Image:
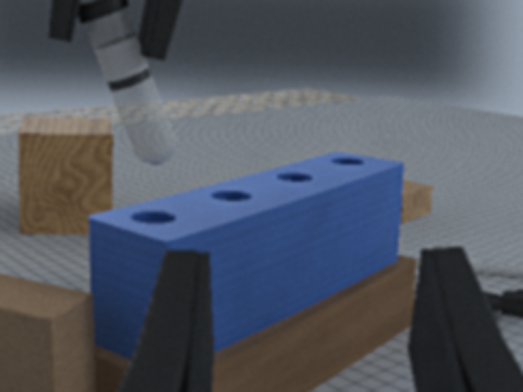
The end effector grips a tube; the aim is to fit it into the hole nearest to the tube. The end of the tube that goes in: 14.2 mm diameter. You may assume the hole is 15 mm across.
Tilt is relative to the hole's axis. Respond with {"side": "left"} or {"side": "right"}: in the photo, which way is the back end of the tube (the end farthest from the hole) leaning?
{"side": "left"}

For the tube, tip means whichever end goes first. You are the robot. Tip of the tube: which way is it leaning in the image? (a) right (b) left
a

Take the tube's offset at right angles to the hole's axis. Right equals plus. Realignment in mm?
-2 mm

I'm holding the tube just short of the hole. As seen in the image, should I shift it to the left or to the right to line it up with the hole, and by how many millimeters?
To the left, 2 mm
